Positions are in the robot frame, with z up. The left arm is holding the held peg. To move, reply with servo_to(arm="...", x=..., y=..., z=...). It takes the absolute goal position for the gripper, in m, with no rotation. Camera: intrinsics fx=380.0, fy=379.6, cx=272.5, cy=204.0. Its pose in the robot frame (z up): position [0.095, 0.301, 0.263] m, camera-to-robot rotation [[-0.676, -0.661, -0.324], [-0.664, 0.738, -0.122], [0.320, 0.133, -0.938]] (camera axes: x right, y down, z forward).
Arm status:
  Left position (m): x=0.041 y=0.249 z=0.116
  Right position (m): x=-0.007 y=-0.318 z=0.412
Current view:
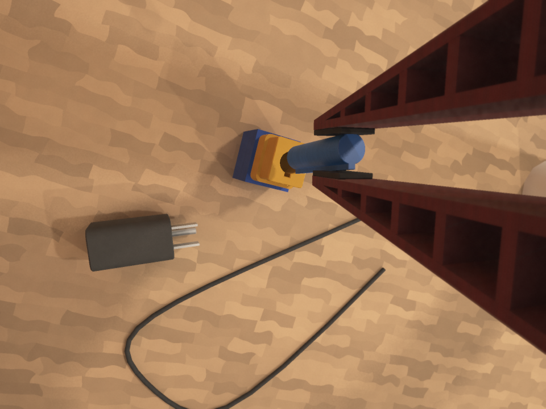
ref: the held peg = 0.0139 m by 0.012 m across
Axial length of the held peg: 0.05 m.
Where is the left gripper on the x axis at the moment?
0.041

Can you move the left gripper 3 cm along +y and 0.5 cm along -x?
servo_to(arm="left", x=0.036, y=0.279, z=0.116)

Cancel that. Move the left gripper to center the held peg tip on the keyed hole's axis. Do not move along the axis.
servo_to(arm="left", x=0.036, y=0.248, z=0.116)
